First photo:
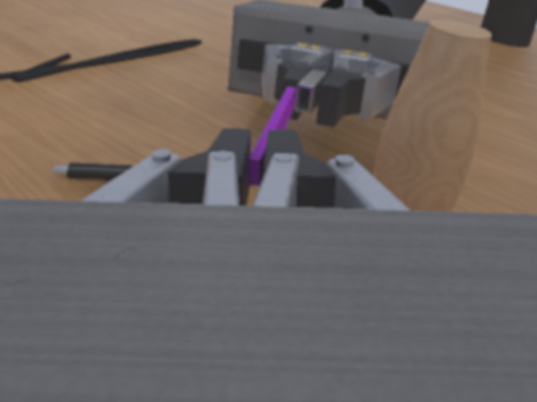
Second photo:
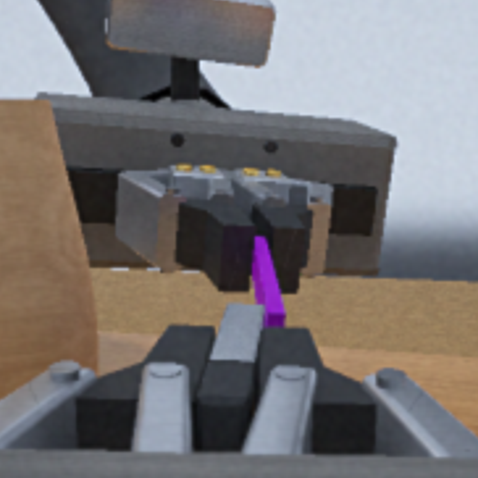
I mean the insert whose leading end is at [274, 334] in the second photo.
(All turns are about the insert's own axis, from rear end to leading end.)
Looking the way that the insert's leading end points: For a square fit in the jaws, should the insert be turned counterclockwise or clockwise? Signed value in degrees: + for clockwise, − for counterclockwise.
0
